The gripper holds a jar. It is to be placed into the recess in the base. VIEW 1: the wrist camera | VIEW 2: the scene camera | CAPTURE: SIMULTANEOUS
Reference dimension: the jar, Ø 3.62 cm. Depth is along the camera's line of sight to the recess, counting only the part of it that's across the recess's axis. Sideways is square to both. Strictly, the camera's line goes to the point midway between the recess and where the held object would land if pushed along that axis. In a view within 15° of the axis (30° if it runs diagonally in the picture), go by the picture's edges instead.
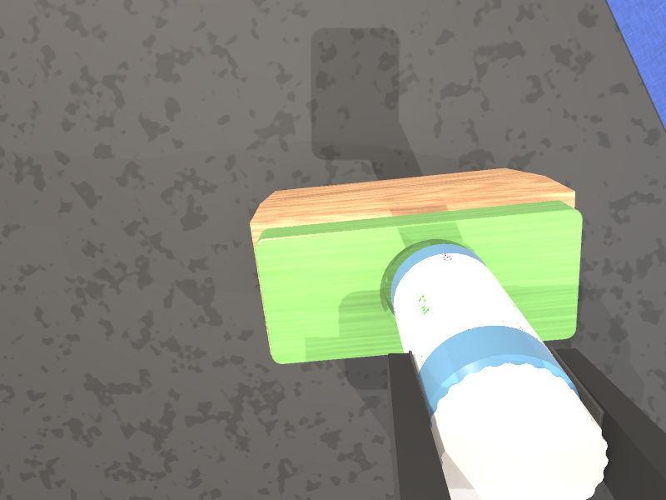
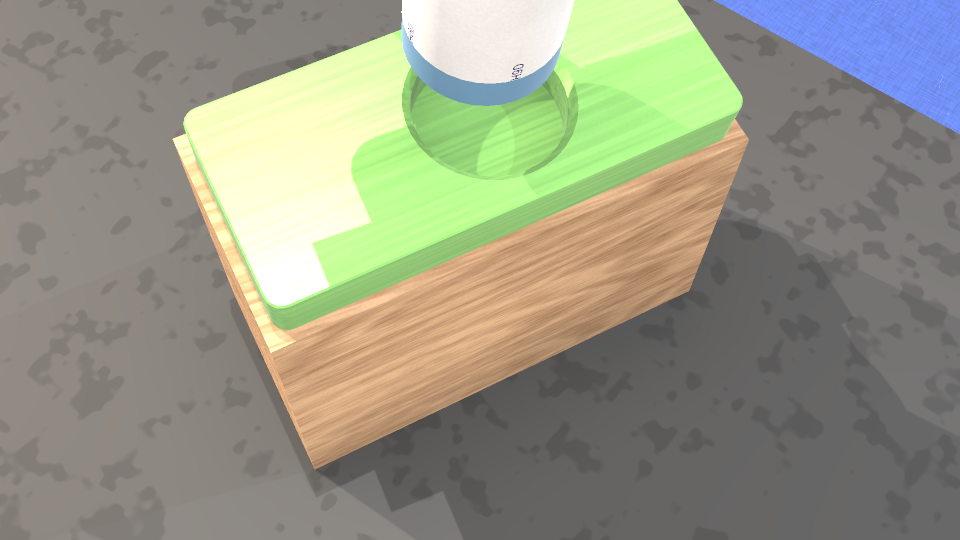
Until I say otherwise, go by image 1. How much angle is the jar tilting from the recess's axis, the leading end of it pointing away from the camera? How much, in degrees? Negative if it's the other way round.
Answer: -1
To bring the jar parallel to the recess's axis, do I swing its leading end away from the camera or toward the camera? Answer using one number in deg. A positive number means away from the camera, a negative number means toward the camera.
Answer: 1
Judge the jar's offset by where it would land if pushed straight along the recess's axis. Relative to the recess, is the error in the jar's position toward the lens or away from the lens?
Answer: Toward the lens
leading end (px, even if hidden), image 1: [440, 289]
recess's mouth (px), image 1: [433, 290]
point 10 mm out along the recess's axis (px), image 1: [438, 300]
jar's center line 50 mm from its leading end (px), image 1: [475, 365]
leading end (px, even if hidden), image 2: [480, 41]
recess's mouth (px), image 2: [490, 101]
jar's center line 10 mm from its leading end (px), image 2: [484, 15]
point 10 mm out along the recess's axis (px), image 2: [494, 78]
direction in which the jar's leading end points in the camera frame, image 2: [-0.08, 0.37, 0.92]
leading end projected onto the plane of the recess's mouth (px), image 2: [476, 78]
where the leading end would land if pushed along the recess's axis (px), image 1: [432, 273]
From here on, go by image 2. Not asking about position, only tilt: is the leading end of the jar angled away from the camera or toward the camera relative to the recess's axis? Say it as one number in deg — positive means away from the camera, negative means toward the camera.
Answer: 1
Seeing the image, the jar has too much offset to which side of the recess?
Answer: The left
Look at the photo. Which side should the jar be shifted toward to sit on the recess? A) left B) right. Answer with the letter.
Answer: B
